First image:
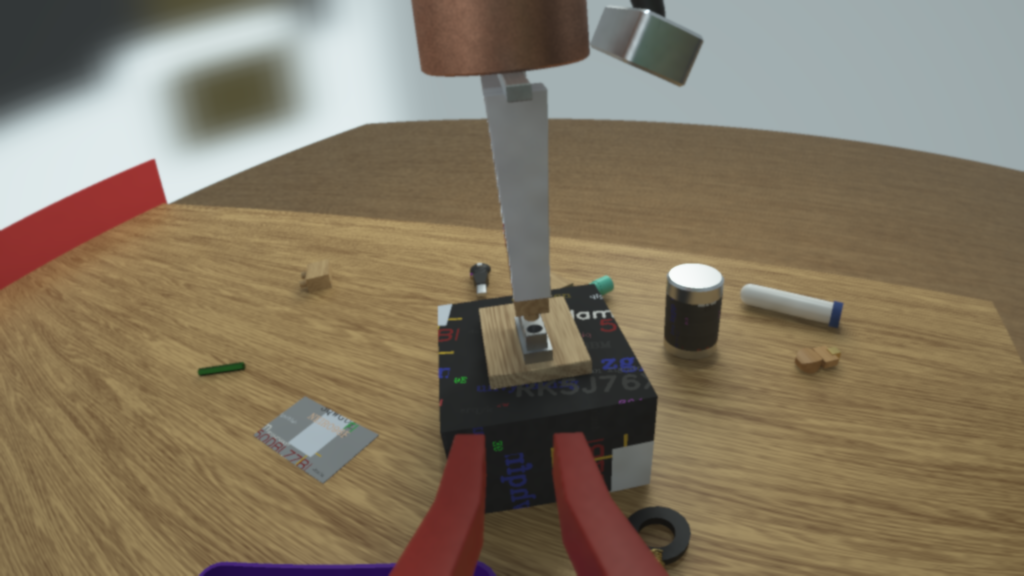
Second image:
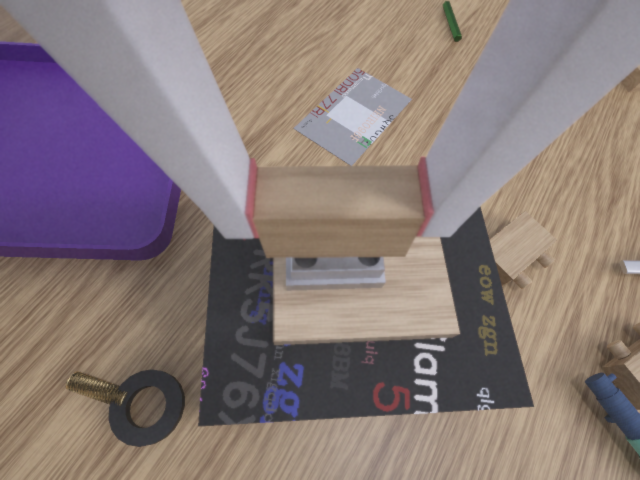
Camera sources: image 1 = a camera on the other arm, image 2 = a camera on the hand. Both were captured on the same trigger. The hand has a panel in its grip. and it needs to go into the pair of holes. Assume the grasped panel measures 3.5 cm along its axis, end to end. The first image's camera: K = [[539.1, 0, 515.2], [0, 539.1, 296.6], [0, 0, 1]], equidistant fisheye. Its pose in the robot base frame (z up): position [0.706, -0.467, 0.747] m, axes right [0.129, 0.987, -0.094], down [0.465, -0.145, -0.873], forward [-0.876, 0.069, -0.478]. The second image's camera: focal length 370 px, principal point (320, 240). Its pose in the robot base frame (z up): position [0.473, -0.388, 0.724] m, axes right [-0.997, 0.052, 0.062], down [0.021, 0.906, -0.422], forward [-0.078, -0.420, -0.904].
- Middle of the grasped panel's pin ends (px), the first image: (529, 305)
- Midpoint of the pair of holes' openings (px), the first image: (531, 317)
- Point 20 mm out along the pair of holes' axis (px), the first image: (528, 284)
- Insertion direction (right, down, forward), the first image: [0.09, 0.87, 0.48]
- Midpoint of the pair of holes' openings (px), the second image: (337, 256)
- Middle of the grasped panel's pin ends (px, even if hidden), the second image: (334, 245)
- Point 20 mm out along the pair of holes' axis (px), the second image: (344, 232)
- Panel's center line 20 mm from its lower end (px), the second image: (336, 218)
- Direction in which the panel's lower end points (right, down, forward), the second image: [0.01, 0.43, 0.90]
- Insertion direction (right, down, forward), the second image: [-0.06, 0.42, 0.90]
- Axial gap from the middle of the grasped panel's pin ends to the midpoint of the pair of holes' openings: 9.0 mm
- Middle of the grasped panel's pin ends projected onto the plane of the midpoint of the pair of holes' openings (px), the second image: (332, 255)
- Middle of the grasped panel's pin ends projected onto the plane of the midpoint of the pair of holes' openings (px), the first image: (530, 319)

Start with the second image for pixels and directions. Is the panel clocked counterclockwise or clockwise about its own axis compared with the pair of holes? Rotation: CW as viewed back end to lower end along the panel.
Clockwise

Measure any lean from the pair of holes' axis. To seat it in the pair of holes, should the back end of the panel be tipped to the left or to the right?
right

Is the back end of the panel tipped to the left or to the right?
left
